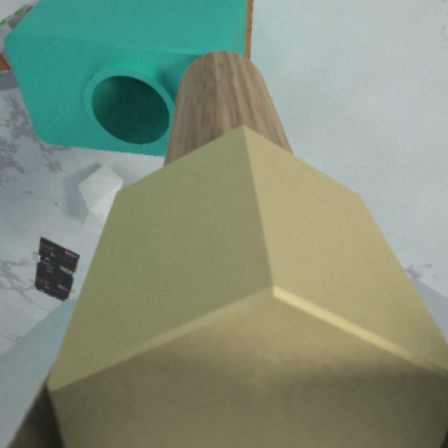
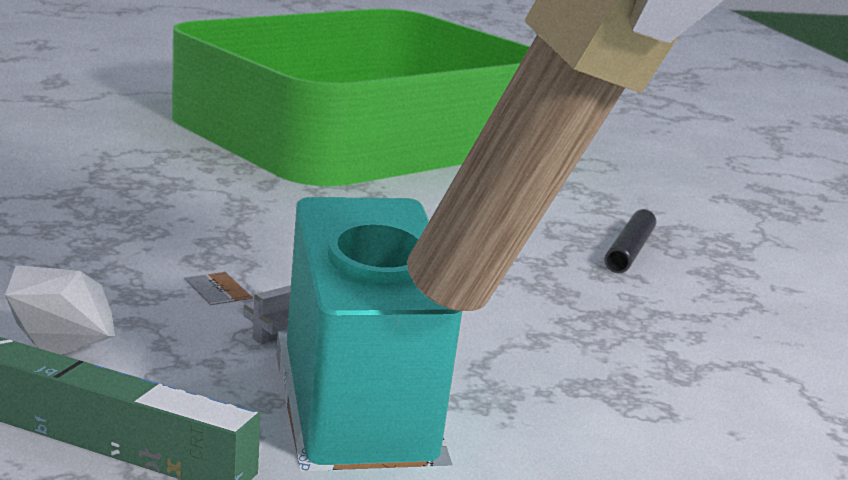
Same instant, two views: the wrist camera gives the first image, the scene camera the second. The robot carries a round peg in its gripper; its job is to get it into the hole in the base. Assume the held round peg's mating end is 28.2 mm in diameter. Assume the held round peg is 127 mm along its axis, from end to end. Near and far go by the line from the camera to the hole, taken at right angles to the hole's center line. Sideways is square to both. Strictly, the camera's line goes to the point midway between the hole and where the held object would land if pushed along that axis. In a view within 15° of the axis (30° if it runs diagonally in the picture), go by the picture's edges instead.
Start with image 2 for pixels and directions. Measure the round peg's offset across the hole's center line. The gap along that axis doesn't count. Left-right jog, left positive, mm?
22.4 mm
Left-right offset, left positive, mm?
-22.4 mm
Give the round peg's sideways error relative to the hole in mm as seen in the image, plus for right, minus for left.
+22.4 mm
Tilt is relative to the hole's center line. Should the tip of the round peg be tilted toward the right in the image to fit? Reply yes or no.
yes
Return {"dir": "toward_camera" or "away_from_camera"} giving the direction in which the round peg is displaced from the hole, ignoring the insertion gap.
{"dir": "toward_camera"}
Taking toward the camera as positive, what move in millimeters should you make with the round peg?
-29.7 mm
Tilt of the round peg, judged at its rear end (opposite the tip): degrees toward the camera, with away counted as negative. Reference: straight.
5.7°
